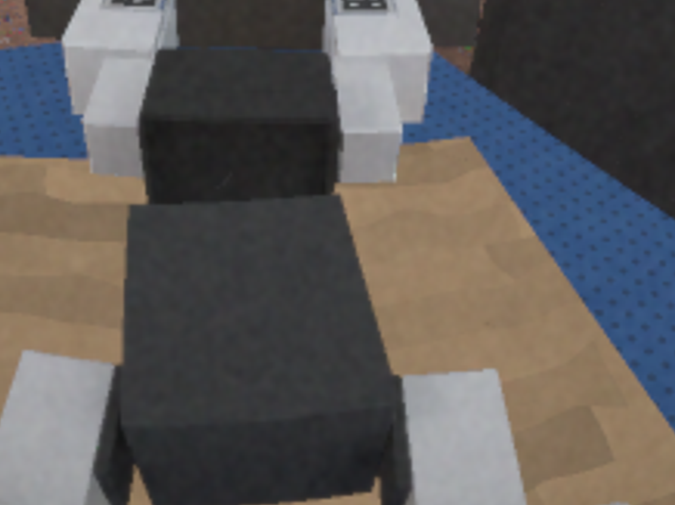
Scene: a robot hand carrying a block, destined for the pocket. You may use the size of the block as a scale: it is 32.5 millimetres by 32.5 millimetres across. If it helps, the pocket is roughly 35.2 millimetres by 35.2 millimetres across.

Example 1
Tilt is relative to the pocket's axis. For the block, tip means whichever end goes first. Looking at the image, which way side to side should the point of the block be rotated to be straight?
Right
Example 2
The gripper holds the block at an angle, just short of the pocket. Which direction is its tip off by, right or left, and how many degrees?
Left, 7 degrees
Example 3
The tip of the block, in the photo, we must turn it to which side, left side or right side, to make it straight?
right
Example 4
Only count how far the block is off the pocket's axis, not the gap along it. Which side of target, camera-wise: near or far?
Near.
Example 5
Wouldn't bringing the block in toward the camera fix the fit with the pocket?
No
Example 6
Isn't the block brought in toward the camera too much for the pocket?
Yes
